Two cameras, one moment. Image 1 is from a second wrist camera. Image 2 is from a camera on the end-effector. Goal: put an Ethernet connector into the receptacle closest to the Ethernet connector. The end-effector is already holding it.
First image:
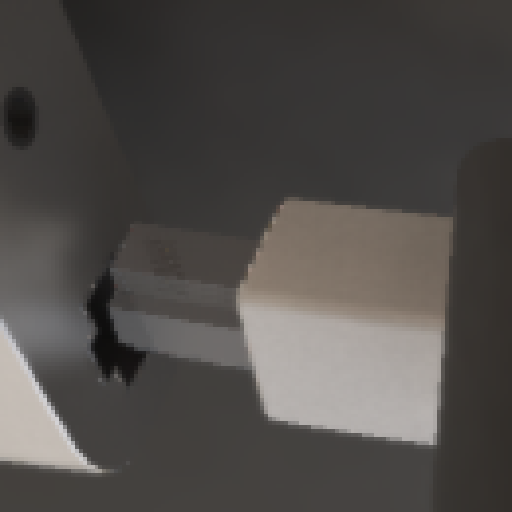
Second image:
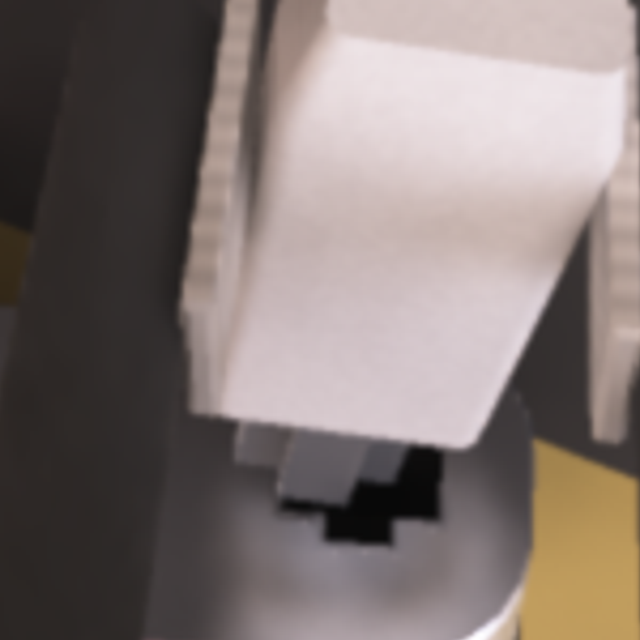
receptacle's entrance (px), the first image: (119, 325)
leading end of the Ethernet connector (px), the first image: (133, 286)
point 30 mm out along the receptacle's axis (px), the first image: (397, 336)
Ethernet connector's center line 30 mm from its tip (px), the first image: (424, 330)
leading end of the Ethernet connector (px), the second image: (316, 433)
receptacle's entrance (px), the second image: (362, 475)
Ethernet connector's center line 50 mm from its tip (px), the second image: (454, 36)
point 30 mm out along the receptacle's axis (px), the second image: (367, 268)
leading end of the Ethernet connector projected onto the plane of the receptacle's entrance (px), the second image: (316, 446)
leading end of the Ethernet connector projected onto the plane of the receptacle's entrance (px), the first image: (114, 285)

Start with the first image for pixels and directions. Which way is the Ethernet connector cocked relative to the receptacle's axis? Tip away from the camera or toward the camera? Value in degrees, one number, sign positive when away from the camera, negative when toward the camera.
-6

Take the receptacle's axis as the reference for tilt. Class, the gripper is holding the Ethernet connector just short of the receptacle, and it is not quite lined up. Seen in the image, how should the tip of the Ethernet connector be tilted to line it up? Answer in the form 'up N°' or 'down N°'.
down 6°

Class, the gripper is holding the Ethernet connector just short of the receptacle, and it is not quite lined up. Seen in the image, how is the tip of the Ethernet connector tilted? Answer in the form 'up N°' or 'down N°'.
up 6°

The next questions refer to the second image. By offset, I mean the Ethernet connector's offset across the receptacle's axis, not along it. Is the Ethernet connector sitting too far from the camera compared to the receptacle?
Yes

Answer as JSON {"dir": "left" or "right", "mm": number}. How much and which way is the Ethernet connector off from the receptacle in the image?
{"dir": "left", "mm": 3.4}

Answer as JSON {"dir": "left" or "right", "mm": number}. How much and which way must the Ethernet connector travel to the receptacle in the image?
{"dir": "right", "mm": 3.4}

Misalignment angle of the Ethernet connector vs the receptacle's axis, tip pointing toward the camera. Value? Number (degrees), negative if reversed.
-1

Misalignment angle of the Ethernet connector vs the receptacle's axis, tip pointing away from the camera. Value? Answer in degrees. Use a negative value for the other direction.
1
